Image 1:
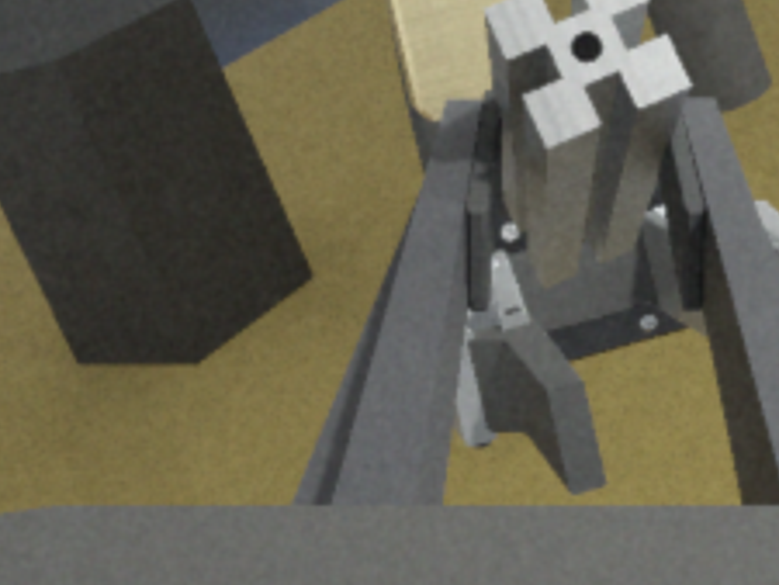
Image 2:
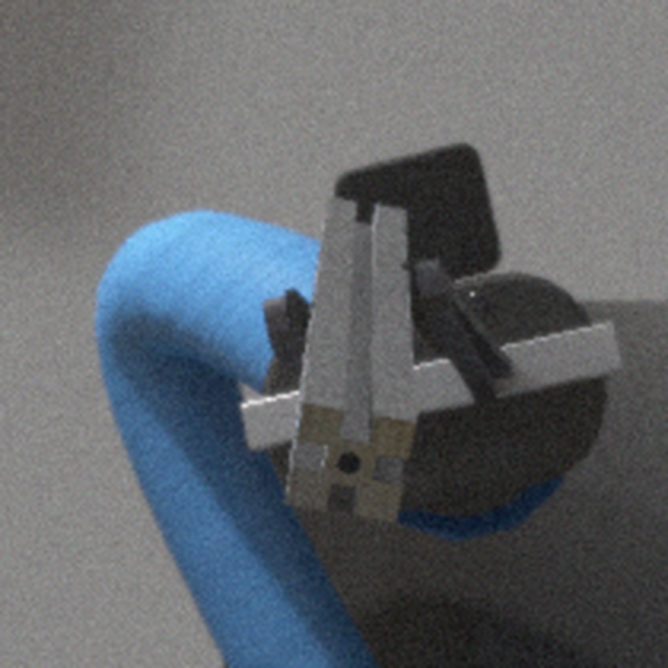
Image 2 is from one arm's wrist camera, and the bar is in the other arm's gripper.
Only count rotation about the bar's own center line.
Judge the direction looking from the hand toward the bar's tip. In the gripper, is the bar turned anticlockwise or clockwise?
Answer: Anticlockwise

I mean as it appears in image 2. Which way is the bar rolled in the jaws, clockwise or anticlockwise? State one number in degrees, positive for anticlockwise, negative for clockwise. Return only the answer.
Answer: -24

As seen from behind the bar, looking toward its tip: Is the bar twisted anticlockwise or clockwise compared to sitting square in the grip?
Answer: Anticlockwise

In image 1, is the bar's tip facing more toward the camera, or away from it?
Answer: Away

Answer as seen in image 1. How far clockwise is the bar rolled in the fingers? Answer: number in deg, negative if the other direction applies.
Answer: -24
